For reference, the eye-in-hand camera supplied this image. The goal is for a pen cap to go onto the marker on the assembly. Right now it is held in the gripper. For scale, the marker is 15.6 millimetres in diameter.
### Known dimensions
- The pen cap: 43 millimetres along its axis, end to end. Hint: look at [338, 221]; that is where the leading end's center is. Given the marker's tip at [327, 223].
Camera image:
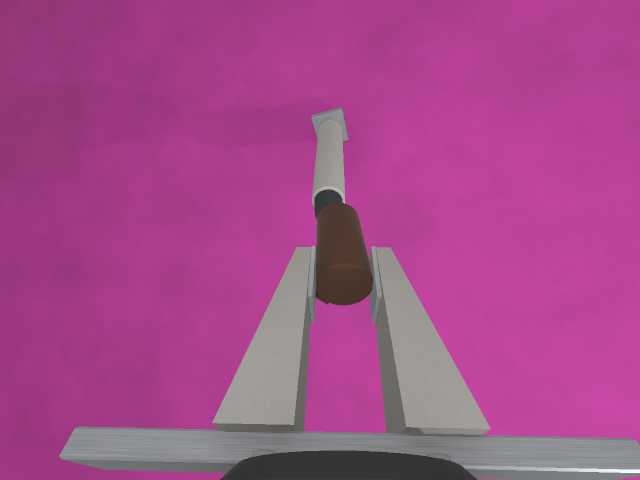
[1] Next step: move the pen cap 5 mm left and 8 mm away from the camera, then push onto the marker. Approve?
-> Not yet. Swing the pen cap's rear end 2 deg left and 10 deg away from the camera, pivoting on its leading end. Then make that move, and guide it straight on.
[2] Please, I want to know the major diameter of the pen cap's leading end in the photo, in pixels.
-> 43
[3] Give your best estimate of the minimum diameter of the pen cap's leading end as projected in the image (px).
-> 37
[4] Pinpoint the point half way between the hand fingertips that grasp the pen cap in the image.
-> [342, 260]
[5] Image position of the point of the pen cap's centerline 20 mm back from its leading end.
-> [340, 246]
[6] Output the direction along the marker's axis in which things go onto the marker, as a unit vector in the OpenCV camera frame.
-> [0.02, -0.72, 0.70]
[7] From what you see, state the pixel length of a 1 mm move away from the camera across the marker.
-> 1.5
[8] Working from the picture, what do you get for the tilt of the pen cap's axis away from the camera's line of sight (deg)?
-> 31
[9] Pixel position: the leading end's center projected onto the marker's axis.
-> [327, 234]
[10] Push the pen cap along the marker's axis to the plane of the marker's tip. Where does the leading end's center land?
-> [337, 210]
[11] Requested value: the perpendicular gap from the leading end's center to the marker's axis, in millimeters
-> 10
